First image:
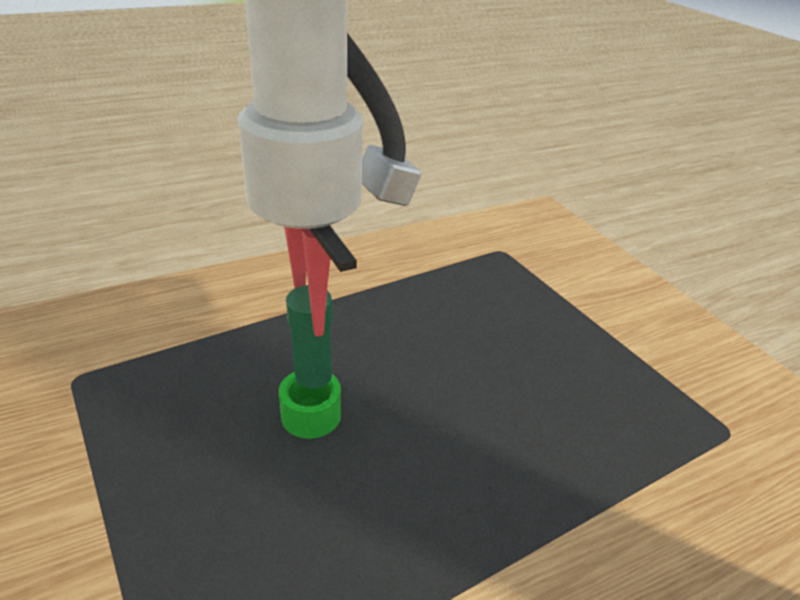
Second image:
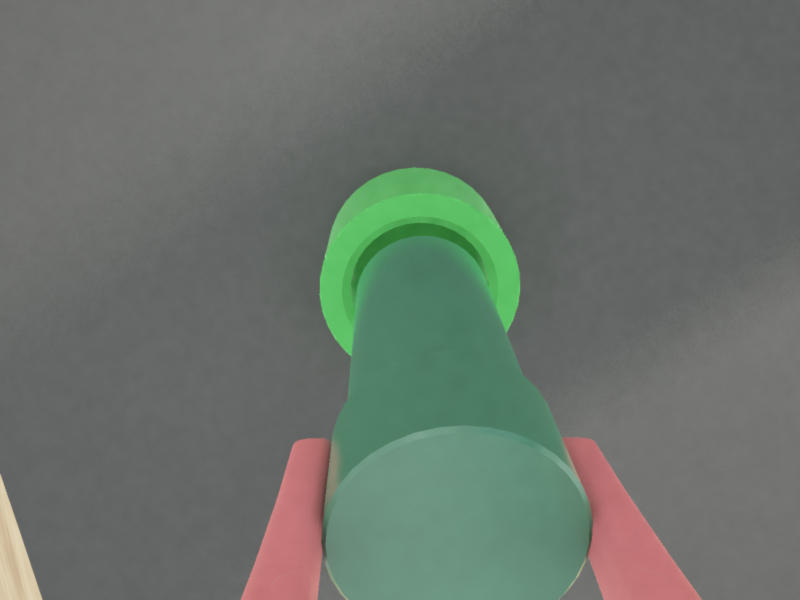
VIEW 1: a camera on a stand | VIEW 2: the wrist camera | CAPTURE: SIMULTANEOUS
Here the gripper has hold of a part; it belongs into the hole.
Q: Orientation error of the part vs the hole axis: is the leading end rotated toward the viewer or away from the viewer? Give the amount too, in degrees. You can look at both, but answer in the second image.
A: 0.8° toward
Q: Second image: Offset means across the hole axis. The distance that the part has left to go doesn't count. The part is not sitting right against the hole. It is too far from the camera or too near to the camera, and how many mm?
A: Too near to the camera, by 3.4 mm.
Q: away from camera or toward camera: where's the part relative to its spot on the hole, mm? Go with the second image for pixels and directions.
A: toward camera, 3.4 mm
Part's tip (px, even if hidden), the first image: (313, 377)
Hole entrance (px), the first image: (309, 389)
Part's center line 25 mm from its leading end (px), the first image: (312, 350)
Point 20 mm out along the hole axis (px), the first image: (308, 368)
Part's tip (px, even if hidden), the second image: (421, 294)
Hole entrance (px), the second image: (420, 292)
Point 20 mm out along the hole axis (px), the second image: (425, 331)
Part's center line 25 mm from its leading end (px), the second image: (429, 352)
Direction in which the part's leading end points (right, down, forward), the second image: [-0.03, -0.39, 0.92]
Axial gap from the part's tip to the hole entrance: 9.9 mm
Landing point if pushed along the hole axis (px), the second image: (418, 277)
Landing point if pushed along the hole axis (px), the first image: (314, 387)
